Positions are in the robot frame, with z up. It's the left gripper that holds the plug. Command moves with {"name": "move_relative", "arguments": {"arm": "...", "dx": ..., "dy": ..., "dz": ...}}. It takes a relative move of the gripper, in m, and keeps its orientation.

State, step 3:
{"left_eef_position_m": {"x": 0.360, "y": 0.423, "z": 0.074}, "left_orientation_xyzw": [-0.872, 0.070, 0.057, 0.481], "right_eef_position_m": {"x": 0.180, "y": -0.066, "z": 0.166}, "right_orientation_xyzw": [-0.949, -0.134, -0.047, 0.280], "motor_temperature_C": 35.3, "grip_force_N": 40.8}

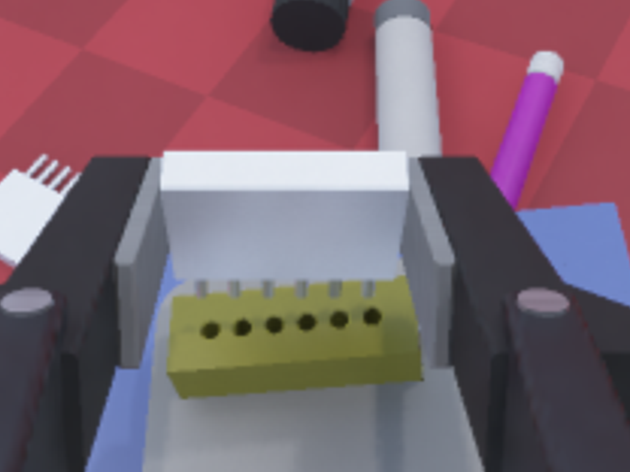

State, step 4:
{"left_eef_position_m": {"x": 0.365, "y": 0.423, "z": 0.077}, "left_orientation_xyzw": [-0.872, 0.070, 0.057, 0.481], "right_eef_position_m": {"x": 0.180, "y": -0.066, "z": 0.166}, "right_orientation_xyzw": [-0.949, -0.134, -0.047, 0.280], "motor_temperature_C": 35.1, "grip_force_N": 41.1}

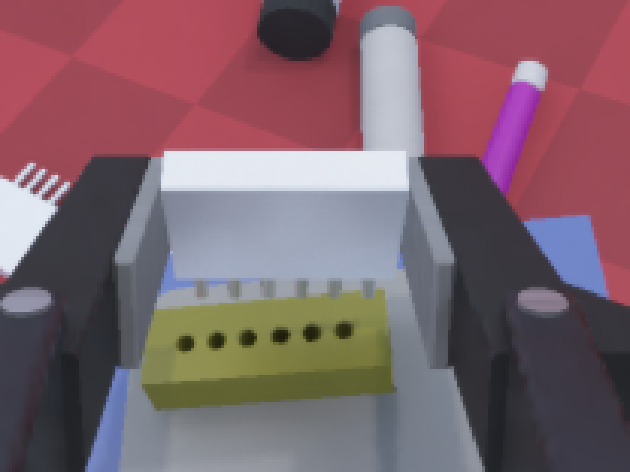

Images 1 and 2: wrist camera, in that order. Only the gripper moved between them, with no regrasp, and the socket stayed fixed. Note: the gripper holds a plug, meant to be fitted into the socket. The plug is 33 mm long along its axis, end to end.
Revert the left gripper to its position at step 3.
{"name": "move_relative", "arguments": {"arm": "left", "dx": -0.005, "dy": 0.000, "dz": -0.003}}

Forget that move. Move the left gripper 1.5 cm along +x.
{"name": "move_relative", "arguments": {"arm": "left", "dx": 0.015, "dy": 0.000, "dz": 0.000}}
